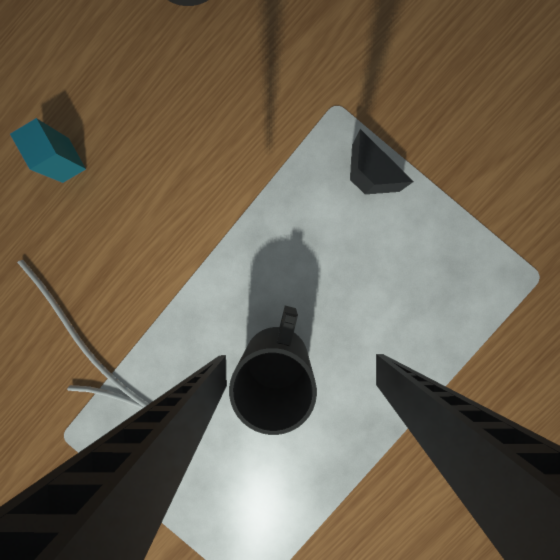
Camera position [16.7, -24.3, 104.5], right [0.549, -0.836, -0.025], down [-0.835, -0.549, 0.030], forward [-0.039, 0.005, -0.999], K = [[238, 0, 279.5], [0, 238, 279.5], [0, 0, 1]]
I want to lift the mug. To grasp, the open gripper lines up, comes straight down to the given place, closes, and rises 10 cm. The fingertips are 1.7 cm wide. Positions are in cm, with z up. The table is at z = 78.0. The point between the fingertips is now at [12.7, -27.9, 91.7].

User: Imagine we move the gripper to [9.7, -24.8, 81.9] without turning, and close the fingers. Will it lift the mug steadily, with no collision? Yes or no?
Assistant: No
